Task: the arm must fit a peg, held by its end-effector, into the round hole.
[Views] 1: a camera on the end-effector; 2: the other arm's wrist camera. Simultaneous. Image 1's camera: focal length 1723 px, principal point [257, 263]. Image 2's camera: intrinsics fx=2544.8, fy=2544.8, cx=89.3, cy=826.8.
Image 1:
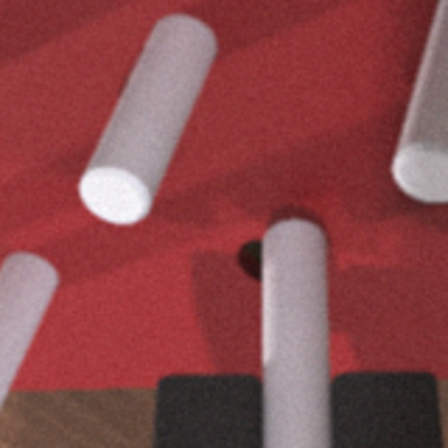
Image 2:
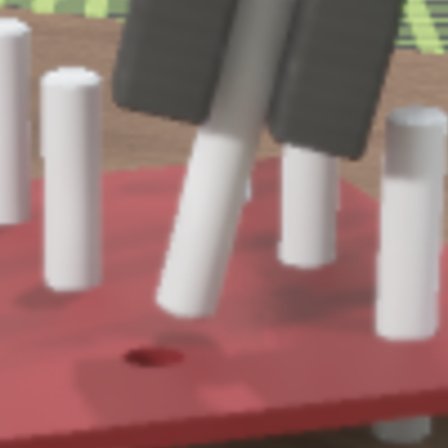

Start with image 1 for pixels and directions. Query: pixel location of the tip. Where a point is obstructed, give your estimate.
[294, 239]
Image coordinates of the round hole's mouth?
[266, 261]
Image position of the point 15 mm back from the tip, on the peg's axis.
[296, 350]
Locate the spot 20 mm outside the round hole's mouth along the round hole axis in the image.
[217, 404]
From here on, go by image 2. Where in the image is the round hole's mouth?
[153, 357]
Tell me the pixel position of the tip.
[185, 310]
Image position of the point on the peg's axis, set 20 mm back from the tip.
[233, 118]
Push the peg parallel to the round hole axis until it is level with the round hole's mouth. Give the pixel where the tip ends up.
[184, 336]
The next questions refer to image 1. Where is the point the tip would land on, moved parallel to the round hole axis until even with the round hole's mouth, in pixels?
[300, 221]
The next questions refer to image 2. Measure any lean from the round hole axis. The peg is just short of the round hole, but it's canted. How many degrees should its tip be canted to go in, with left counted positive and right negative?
-13.4°
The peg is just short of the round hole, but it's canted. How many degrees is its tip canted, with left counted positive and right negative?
+13.4°
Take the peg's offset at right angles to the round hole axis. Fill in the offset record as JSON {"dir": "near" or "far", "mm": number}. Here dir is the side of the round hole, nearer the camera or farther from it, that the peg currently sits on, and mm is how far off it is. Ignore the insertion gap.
{"dir": "far", "mm": 7}
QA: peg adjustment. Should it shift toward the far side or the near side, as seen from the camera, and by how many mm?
Near side, 7 mm
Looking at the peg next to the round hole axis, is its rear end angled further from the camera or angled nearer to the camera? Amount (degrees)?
0.7 deg further
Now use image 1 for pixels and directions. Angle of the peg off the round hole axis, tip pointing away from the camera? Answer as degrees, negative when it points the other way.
3.2
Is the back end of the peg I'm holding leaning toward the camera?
Yes.
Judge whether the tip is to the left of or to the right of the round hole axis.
right
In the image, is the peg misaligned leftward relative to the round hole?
No
